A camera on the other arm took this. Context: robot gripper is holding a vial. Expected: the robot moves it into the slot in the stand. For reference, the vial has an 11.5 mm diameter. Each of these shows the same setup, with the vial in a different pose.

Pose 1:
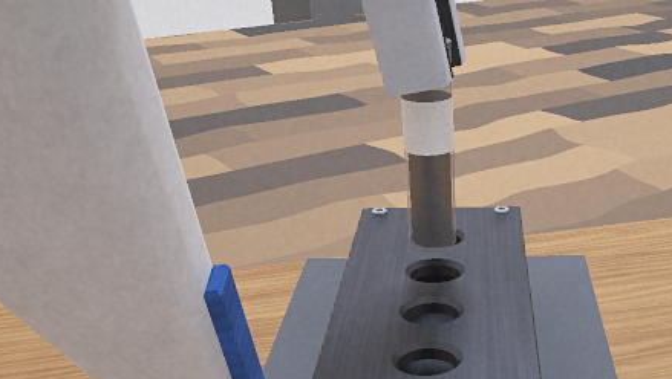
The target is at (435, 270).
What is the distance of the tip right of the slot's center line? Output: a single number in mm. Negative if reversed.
-0.2
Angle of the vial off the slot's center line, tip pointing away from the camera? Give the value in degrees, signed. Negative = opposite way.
0
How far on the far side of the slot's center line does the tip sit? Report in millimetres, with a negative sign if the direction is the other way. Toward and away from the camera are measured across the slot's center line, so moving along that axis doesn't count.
-0.2
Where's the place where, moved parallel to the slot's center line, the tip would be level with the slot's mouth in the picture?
(434, 270)
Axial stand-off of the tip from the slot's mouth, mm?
7.1 mm

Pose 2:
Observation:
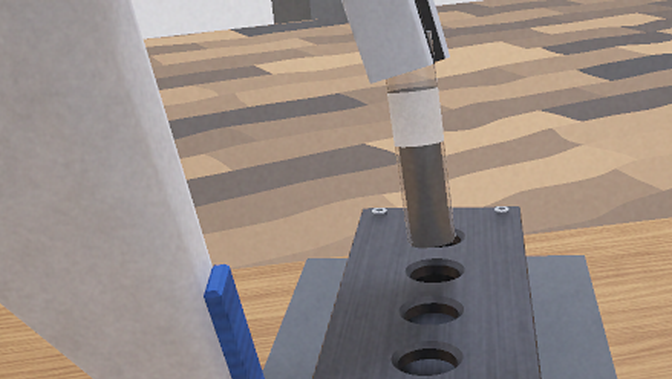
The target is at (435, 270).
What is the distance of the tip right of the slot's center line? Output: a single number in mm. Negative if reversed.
-0.4
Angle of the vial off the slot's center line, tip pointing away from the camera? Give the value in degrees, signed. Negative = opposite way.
-9
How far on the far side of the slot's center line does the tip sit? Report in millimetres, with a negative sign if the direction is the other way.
-2.2
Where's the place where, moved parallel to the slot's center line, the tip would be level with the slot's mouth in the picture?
(433, 274)
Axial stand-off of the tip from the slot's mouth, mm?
8.4 mm

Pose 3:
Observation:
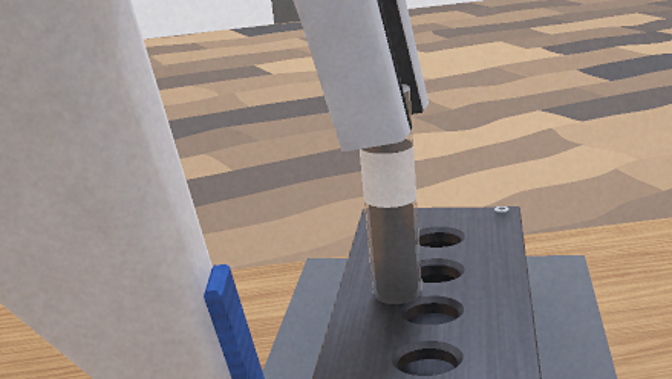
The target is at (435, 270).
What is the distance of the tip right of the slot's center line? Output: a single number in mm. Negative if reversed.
-9.3
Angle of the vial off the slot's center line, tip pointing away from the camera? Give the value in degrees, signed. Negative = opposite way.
1
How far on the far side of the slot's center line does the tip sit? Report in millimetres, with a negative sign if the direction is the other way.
-13.3
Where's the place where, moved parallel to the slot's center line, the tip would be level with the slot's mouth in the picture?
(397, 295)
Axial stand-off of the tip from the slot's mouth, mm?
0.3 mm

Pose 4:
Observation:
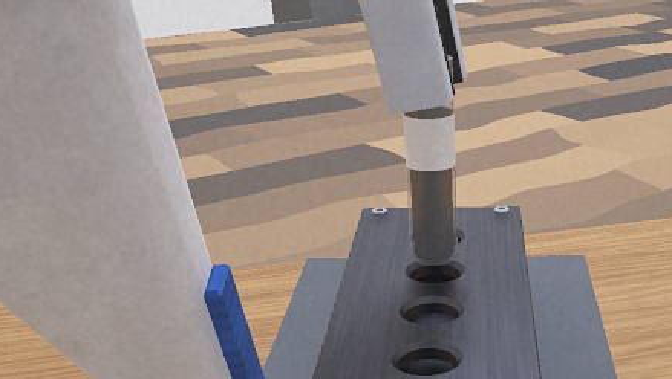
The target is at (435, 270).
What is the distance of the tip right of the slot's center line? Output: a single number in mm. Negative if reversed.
0.0
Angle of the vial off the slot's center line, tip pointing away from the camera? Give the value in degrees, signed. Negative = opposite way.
0
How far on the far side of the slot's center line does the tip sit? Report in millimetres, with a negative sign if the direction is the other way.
0.0
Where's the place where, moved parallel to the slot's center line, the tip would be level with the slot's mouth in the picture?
(435, 270)
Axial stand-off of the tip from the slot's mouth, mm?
3.4 mm

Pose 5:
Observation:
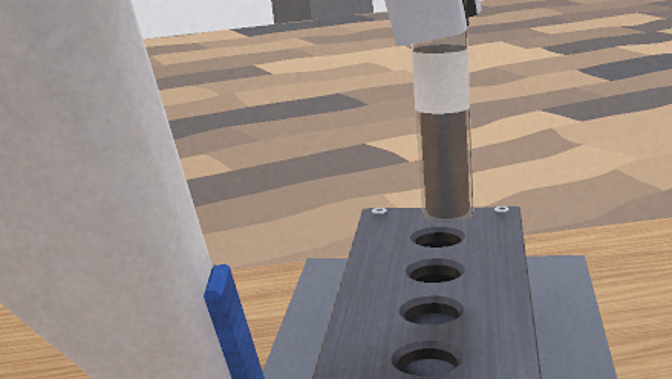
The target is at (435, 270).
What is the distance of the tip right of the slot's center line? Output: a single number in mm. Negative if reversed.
3.6
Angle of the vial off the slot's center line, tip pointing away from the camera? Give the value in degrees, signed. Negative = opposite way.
-3
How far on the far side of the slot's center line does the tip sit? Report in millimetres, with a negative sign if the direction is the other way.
-14.8
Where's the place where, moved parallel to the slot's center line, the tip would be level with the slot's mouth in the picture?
(450, 295)
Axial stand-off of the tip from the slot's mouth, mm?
19.8 mm

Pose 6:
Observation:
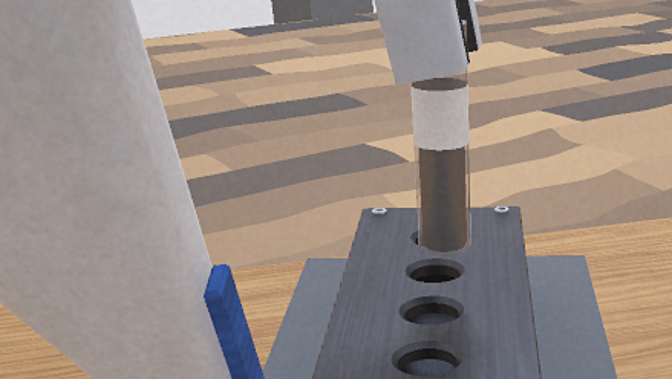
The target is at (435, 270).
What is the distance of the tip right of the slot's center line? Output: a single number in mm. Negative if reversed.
2.6
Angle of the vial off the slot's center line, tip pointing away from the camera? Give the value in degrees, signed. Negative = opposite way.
0
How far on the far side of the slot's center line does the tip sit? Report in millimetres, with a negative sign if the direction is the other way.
-19.3
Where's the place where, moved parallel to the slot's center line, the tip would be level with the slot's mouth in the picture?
(447, 304)
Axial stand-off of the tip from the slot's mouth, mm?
14.0 mm
